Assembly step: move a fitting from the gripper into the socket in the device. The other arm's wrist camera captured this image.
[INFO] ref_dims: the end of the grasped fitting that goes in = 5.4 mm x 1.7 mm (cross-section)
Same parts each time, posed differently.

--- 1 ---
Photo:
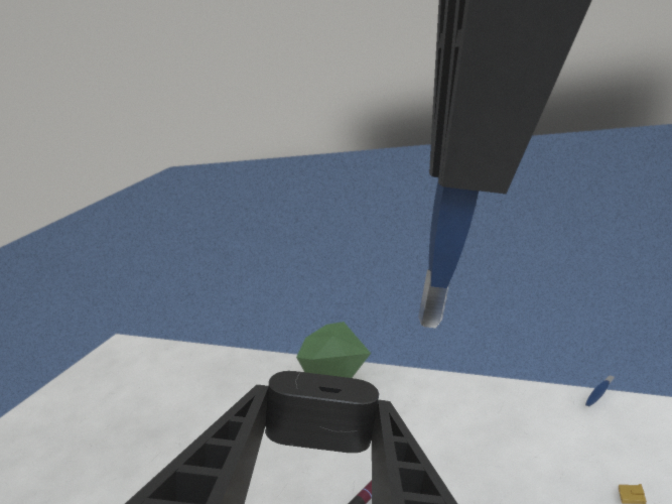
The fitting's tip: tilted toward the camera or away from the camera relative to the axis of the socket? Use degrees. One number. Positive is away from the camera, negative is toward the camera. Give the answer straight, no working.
-3
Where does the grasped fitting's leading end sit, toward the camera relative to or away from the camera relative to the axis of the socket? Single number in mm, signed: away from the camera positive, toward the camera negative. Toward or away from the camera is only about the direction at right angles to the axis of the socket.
-14
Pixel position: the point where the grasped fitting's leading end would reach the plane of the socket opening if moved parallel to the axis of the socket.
[406, 433]
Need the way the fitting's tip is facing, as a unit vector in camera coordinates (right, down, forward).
[-0.12, 0.91, 0.40]

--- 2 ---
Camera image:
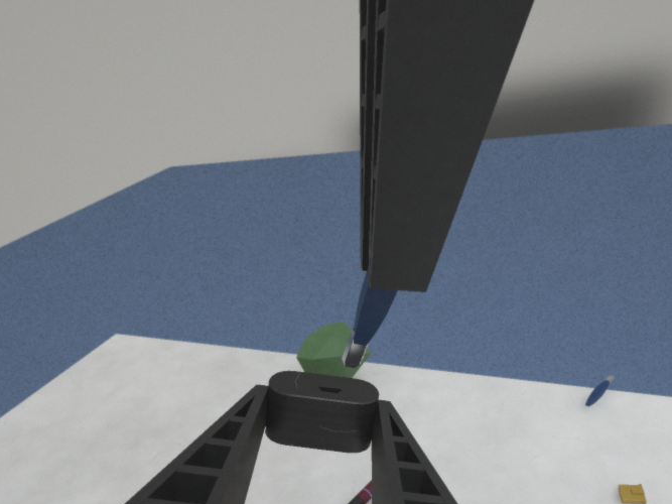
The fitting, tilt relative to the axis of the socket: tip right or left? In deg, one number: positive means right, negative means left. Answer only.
-9
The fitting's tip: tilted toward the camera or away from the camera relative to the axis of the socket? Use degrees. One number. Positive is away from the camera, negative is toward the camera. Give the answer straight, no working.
16
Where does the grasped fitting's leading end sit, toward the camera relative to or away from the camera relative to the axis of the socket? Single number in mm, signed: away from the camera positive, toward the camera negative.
4
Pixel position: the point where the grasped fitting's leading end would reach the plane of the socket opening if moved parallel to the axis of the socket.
[347, 385]
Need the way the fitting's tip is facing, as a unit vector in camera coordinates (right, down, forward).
[-0.24, 0.70, 0.68]

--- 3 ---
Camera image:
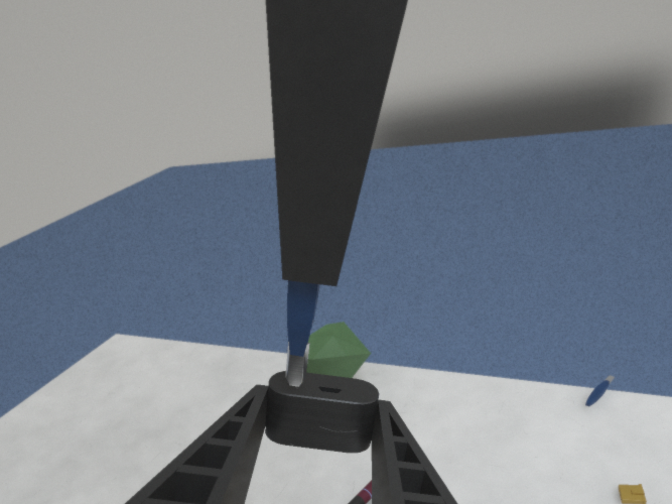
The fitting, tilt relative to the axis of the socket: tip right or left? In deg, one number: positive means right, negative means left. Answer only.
0
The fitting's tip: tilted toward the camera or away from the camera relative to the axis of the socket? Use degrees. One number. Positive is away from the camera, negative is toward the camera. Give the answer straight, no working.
0
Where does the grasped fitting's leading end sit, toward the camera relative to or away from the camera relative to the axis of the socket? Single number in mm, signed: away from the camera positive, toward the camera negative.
-3
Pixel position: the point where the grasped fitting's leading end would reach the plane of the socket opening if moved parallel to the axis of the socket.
[293, 391]
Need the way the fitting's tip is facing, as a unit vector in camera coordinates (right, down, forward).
[-0.12, 0.88, 0.45]

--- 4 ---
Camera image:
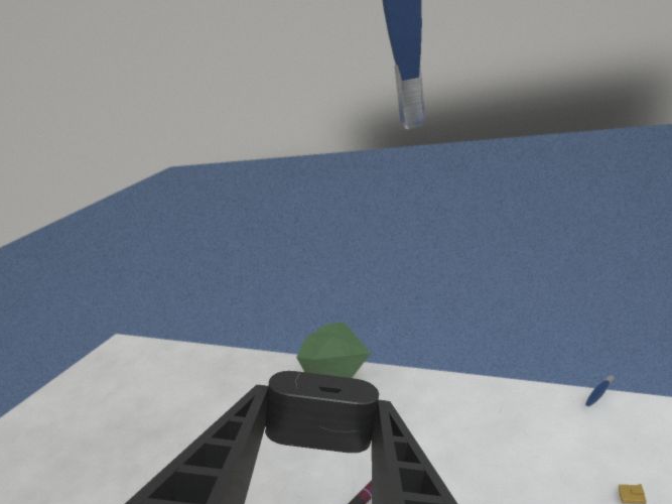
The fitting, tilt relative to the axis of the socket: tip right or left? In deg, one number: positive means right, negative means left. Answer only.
16
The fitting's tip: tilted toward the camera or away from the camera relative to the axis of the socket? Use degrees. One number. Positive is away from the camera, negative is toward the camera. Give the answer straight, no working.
2
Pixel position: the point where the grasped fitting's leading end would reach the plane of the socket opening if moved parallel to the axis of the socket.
[368, 395]
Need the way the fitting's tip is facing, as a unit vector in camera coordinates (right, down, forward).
[0.17, 0.87, 0.45]

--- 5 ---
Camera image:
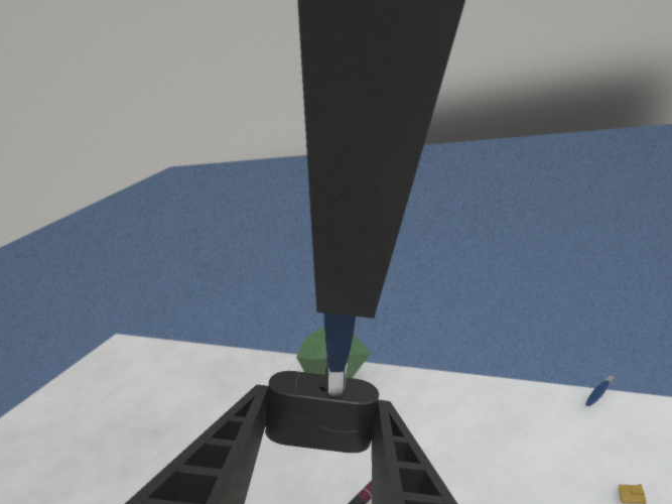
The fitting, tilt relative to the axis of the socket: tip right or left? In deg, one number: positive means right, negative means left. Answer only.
4
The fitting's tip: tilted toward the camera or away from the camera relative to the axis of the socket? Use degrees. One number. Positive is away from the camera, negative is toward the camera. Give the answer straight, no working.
15
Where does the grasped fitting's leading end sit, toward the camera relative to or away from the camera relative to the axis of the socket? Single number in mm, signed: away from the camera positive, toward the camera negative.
-3
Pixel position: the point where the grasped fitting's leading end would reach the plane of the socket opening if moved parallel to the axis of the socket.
[334, 396]
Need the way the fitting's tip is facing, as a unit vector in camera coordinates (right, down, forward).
[-0.04, 0.75, 0.66]

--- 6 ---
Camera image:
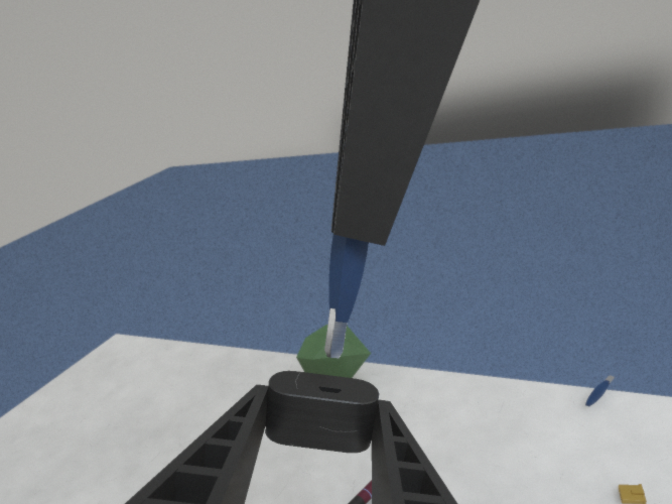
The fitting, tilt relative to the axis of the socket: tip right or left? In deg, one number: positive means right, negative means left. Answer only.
-1
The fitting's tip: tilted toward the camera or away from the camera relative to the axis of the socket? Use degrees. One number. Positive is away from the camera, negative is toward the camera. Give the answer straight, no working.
-19
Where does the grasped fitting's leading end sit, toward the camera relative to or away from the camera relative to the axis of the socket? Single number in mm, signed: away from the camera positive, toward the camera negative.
-2
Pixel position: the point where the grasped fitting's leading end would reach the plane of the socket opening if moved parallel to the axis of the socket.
[329, 394]
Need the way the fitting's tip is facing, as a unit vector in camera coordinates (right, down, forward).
[-0.14, 0.98, 0.13]
